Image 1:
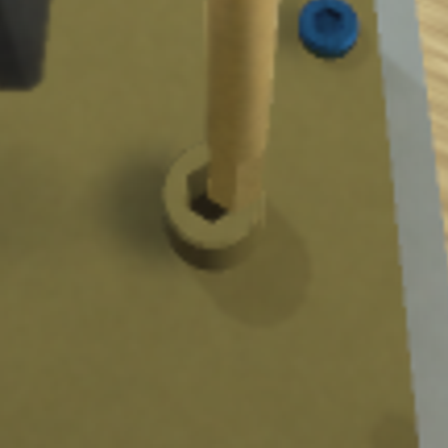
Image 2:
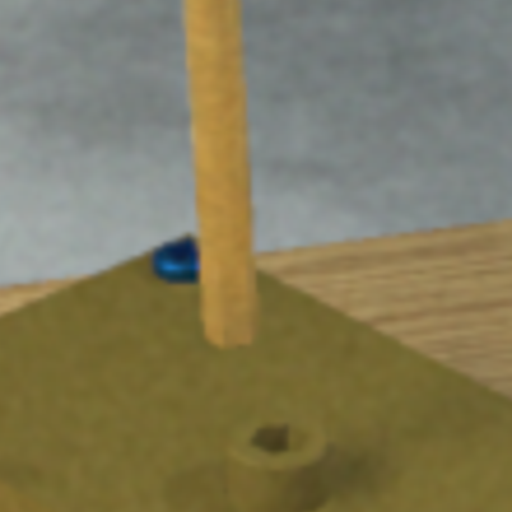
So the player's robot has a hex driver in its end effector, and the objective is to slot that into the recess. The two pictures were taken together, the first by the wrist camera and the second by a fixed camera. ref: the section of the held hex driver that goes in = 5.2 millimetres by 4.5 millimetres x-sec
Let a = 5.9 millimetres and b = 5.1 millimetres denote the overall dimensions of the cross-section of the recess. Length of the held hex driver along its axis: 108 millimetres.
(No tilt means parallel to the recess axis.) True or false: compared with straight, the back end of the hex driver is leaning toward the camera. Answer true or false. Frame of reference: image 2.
true

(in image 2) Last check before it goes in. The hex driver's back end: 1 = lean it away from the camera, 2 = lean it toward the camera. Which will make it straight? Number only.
1

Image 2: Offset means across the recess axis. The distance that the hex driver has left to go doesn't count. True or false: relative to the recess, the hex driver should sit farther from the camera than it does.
False

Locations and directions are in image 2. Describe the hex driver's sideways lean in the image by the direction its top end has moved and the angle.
Left, 2°

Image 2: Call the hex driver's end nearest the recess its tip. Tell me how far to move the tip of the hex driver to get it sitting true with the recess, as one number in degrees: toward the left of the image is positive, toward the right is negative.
2°
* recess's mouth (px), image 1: x=212, y=191
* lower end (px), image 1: x=234, y=183
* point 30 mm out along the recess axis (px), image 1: x=197, y=34
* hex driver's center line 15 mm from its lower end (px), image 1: x=237, y=104
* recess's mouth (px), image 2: x=279, y=438
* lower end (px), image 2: x=232, y=336
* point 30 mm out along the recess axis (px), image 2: x=275, y=163
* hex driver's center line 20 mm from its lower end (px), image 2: x=221, y=154
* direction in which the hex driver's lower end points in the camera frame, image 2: [-0.05, 0.84, 0.53]
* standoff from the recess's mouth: 11 mm
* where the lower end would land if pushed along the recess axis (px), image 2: x=233, y=433
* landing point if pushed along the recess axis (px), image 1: x=237, y=232
